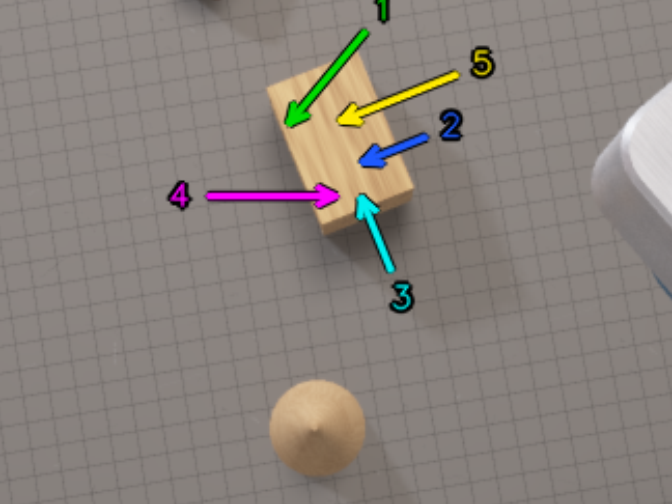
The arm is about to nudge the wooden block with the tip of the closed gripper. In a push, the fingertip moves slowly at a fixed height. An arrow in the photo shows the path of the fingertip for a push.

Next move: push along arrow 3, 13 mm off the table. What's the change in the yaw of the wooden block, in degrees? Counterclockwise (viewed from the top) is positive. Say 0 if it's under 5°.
0
